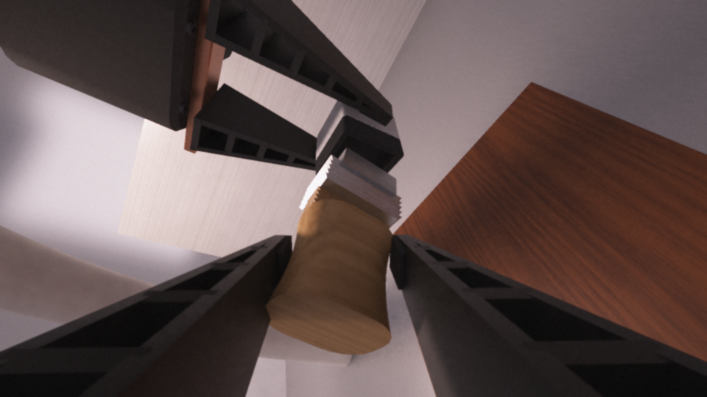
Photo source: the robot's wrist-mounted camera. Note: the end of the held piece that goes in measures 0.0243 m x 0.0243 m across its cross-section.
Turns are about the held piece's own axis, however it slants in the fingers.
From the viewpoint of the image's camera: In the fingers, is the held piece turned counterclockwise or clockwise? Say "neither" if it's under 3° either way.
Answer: clockwise
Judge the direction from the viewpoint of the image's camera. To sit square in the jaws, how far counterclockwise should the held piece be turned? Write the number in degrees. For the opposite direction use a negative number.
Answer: 31.1
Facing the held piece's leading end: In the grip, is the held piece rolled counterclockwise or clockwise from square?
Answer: counterclockwise
